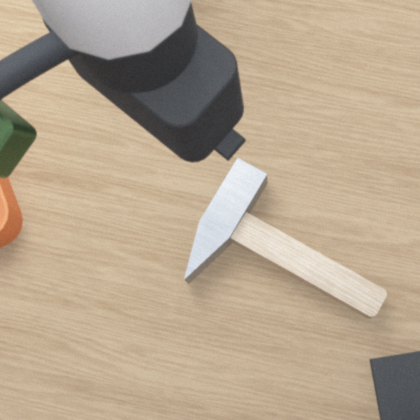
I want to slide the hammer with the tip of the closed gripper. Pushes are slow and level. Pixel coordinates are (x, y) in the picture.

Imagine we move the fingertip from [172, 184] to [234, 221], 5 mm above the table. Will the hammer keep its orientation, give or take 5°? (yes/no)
yes
